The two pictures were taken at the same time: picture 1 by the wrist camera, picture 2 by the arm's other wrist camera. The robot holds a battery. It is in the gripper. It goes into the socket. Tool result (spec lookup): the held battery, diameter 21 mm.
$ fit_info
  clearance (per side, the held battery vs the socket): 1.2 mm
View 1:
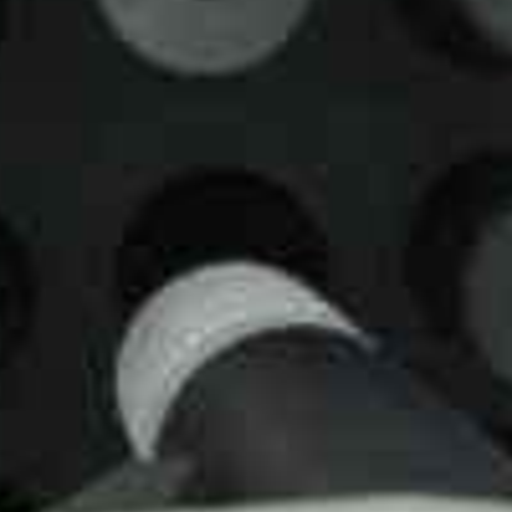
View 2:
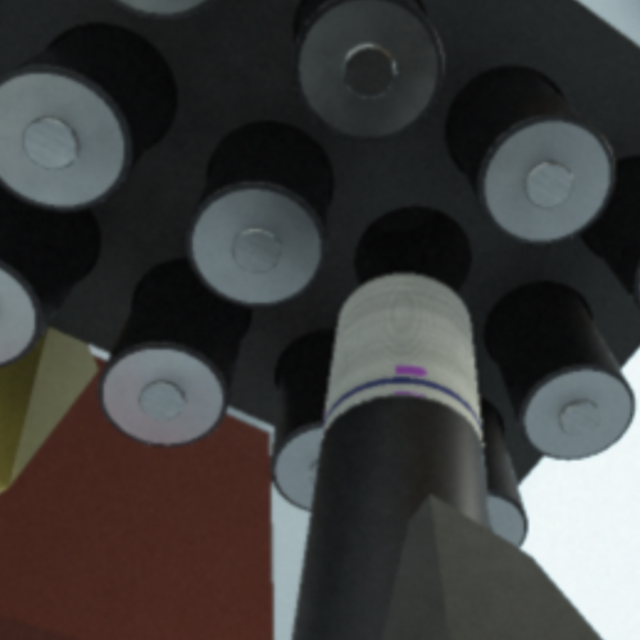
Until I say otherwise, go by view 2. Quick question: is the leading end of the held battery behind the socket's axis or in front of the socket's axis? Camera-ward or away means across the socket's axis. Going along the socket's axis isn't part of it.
In front

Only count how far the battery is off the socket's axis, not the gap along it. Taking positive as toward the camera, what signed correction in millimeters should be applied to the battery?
-3.6 mm

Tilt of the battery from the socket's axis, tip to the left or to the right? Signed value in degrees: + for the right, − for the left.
7

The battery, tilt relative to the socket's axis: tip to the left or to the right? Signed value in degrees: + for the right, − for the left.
7

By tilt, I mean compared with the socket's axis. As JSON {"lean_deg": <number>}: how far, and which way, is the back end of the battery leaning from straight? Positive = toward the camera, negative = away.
{"lean_deg": -4}

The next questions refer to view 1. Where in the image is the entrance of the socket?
(222, 274)

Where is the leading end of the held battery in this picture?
(233, 377)

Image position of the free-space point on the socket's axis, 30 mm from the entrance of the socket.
(229, 321)

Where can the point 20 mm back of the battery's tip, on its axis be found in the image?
(274, 434)

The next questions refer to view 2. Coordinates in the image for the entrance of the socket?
(413, 260)

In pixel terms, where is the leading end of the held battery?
(404, 328)

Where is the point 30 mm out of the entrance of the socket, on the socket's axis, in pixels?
(430, 342)

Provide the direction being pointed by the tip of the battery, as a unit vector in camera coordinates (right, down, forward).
[0.01, -0.51, 0.86]

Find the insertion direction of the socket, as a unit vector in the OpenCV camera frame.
[-0.09, -0.43, 0.90]

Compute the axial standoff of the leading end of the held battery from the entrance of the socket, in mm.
30.0 mm

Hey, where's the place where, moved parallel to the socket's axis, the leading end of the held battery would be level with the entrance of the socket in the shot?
(391, 248)

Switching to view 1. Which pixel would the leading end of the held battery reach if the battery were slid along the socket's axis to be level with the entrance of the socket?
(225, 320)

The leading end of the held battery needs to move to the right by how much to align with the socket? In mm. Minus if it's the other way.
-0.2
